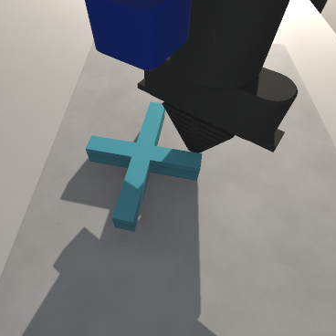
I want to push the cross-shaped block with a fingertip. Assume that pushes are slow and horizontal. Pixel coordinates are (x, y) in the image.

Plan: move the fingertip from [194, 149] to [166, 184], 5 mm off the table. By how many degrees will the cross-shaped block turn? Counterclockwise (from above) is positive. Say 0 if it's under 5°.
-32

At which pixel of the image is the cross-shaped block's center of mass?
[143, 157]

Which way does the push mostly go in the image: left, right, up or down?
down
